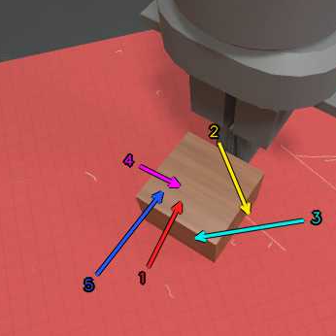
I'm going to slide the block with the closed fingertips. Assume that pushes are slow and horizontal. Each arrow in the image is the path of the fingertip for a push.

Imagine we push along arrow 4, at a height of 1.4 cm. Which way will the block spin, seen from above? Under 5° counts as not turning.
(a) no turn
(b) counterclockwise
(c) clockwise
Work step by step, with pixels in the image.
The push goes from [140, 166] to [178, 185].
In the image, it goes mostly right.
The center of mass is at [201, 197].
The push's line passes through the center of mass.
Pushing right, through the center of mass, slides it with almost no turn.
Answer: a
